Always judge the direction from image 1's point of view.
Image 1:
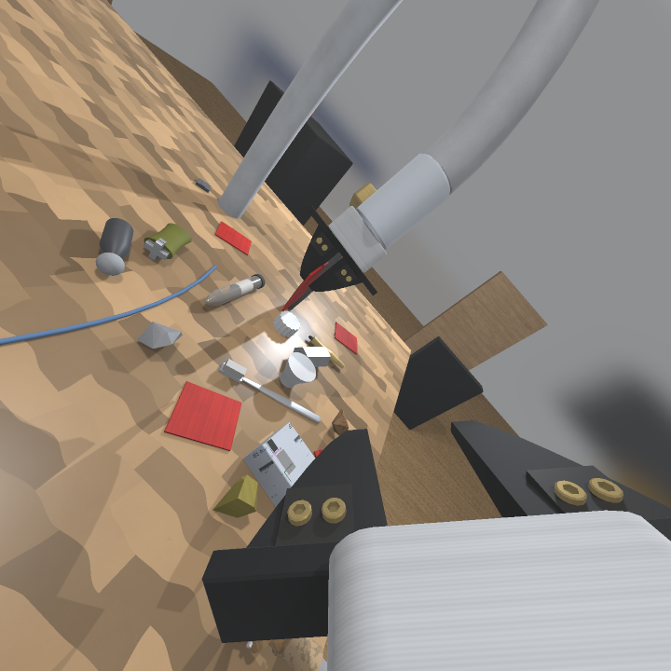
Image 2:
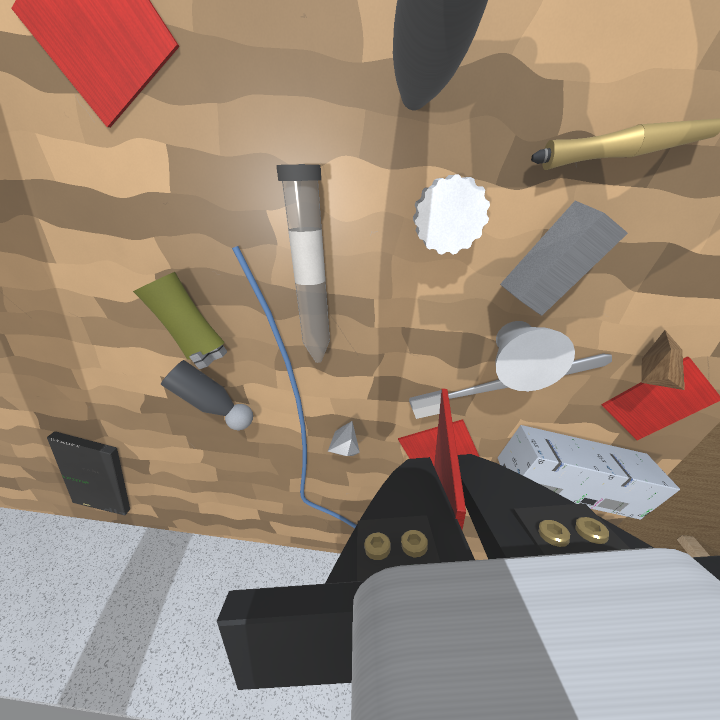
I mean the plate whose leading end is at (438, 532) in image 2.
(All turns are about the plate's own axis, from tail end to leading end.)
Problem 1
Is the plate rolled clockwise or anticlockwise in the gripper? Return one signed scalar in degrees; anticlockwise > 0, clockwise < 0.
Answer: 11
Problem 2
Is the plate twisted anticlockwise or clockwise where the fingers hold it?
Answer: anticlockwise
